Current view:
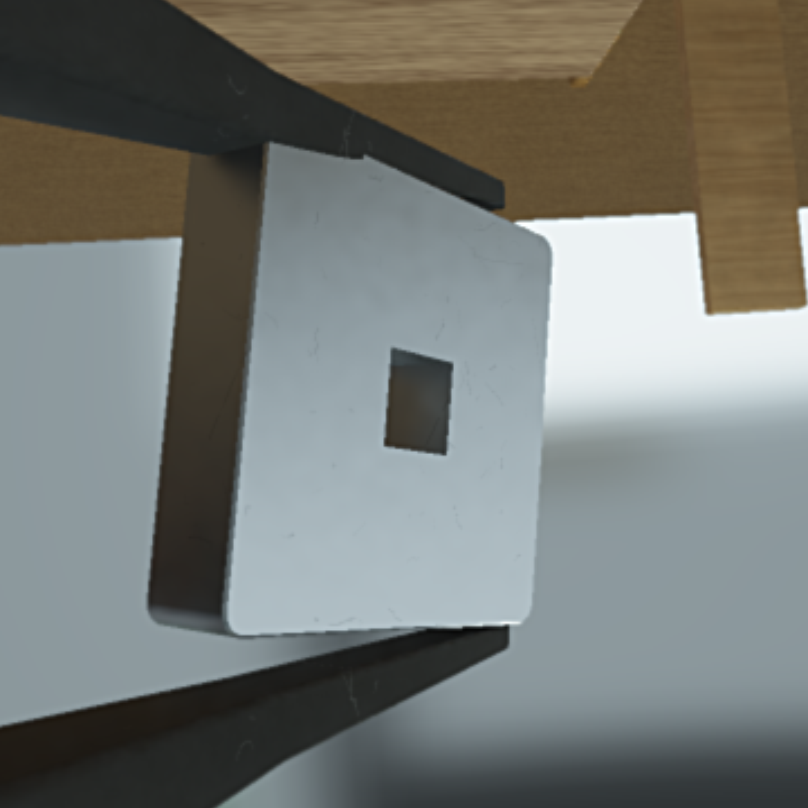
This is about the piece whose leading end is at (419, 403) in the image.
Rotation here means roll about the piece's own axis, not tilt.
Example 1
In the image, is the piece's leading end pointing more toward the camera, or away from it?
Toward
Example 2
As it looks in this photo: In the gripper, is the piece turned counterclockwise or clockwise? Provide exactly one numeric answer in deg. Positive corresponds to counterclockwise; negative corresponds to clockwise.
-7.4
